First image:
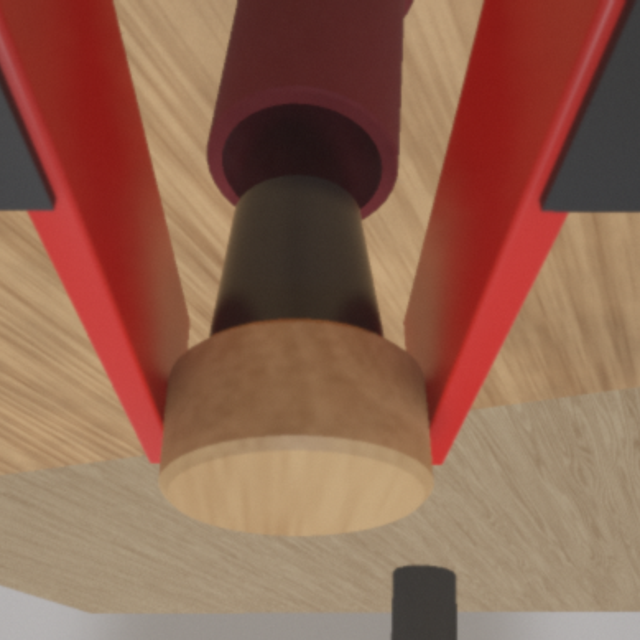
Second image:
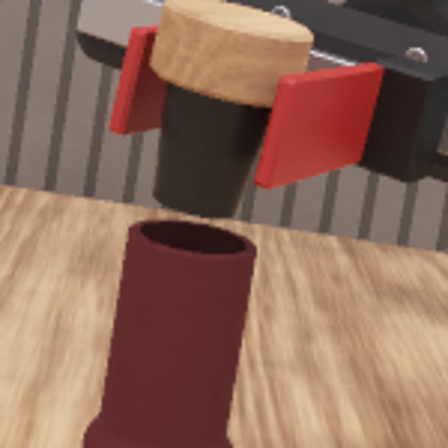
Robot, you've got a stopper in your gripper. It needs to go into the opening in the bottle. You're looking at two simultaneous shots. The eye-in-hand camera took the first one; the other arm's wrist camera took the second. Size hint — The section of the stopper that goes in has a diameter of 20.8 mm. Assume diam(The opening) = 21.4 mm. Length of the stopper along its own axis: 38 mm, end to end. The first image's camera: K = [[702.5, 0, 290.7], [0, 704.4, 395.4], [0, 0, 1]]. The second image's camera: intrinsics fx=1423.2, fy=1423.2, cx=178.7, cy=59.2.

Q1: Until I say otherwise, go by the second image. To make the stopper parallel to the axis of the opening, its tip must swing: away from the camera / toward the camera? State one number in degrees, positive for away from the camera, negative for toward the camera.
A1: -2.6

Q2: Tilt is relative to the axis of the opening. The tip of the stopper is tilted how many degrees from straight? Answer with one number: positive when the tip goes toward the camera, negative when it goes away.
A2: -2.6°

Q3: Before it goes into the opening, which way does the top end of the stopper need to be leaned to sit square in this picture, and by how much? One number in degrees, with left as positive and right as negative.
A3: 4.4°

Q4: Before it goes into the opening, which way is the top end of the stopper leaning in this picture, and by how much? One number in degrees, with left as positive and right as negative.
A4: -4.4°

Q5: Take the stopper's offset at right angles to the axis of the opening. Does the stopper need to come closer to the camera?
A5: No.

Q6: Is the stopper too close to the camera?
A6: Yes.

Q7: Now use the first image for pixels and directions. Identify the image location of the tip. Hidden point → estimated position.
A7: (297, 222)

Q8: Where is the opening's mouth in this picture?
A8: (301, 170)

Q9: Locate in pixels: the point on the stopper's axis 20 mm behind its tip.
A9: (296, 353)

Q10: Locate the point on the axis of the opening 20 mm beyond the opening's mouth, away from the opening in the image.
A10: (286, 293)

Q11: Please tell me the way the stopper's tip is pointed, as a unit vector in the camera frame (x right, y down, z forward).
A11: [0.01, -0.89, 0.46]

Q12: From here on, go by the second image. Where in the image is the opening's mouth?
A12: (193, 237)

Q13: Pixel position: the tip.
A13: (194, 203)

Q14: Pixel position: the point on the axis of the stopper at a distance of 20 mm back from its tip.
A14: (218, 105)

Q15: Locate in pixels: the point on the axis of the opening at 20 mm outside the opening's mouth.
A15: (209, 137)

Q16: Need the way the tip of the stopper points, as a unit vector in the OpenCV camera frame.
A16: [-0.23, 0.96, 0.18]

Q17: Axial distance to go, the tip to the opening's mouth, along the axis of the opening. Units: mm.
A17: 7.1 mm

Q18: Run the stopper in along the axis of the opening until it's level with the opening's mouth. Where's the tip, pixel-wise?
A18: (188, 239)

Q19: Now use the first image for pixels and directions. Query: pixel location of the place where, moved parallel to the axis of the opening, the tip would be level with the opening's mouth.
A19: (301, 181)
